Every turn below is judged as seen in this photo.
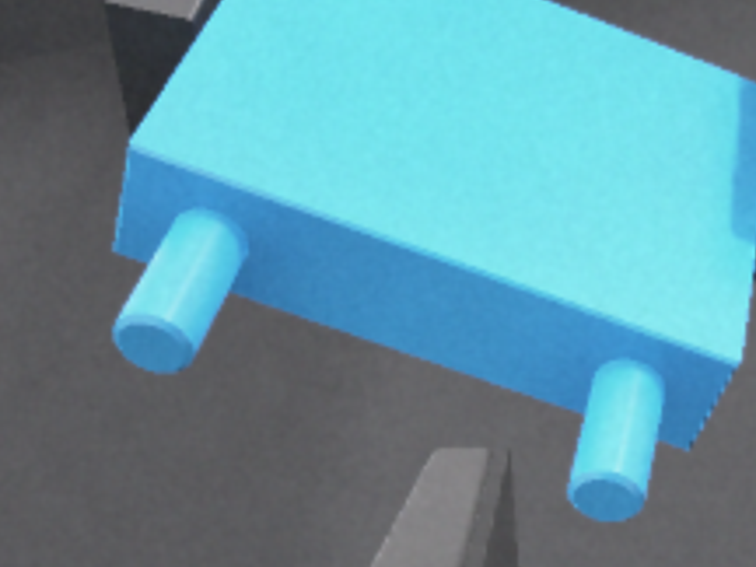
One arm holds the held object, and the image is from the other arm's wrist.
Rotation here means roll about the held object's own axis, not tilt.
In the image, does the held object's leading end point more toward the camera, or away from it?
Toward

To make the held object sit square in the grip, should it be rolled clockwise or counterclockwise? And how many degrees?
Counterclockwise, 11 deg

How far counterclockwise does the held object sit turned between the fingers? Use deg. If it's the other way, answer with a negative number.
-11
